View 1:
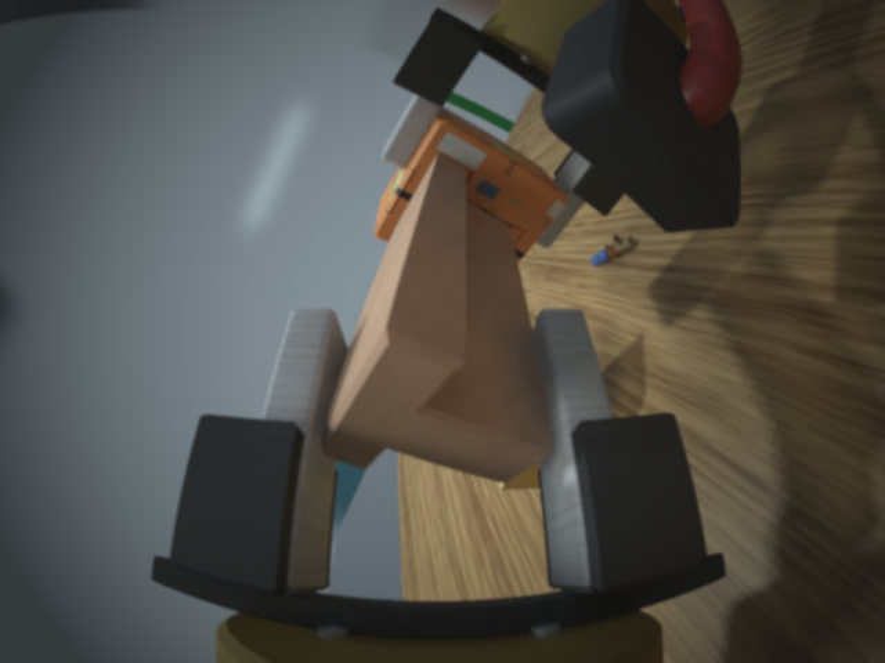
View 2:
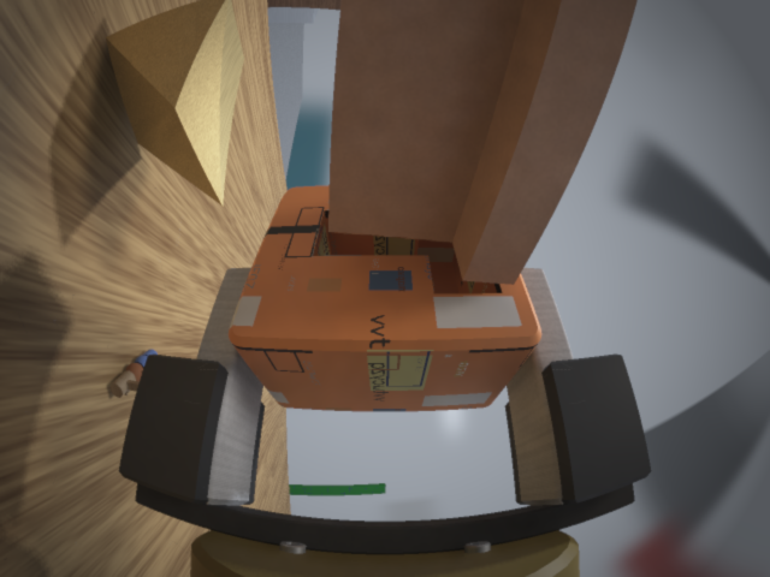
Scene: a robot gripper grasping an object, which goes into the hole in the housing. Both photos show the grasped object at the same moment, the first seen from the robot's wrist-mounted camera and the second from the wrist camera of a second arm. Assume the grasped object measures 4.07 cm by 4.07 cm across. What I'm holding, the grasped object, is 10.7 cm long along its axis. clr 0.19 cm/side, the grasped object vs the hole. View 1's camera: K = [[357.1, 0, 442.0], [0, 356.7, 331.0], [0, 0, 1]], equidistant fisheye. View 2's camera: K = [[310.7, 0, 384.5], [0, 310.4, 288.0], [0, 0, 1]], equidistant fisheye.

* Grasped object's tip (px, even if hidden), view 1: (457, 216)
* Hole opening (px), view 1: (458, 219)
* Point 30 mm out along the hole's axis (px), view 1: (465, 255)
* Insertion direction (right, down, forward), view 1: [-0.05, -0.70, 0.71]
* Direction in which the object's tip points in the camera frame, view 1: [0.06, -0.65, 0.75]
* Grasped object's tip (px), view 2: (414, 222)
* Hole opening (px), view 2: (401, 230)
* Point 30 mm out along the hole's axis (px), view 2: (405, 121)
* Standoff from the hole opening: 4.9 mm
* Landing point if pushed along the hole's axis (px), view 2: (413, 237)
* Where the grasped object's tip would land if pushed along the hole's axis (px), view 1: (456, 211)
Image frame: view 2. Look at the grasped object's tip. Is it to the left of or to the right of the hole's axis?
Right
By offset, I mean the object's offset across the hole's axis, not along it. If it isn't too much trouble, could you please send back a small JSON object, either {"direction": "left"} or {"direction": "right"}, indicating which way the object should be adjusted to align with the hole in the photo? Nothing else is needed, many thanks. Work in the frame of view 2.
{"direction": "left"}
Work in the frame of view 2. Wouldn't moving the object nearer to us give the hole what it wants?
No
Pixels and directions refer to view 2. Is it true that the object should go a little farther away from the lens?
Yes
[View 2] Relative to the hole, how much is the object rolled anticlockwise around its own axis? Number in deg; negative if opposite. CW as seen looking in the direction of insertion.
1
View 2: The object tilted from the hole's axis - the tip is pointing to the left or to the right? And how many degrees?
7° left
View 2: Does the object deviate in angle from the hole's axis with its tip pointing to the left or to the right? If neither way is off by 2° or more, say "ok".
Left
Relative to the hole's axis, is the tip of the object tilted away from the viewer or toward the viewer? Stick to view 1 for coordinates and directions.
Away
